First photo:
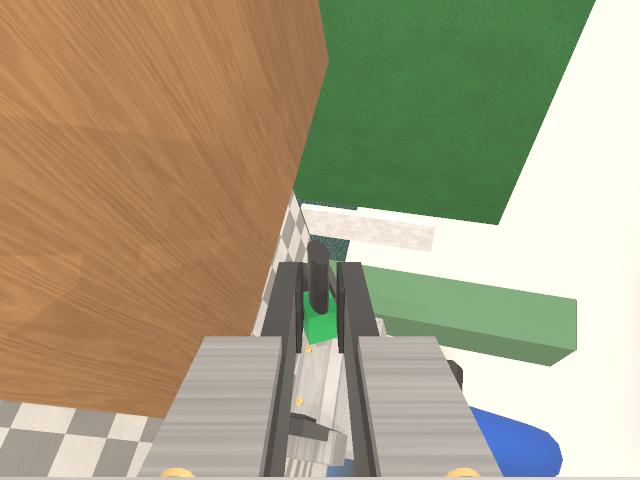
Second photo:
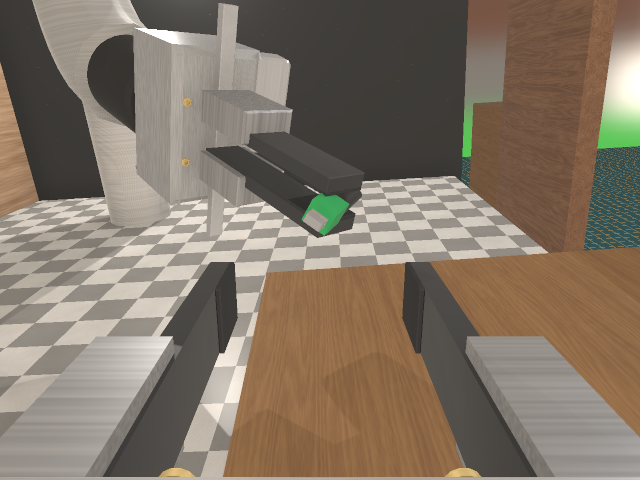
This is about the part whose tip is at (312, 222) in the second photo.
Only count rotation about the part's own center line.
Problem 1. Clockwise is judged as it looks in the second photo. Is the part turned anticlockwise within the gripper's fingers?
no
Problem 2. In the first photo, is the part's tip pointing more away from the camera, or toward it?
away
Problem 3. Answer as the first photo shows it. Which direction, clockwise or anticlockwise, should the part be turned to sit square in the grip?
clockwise
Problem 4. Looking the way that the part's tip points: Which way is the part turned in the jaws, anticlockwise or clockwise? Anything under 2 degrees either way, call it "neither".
anticlockwise
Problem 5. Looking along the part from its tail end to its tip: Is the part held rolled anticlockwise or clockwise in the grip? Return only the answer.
anticlockwise
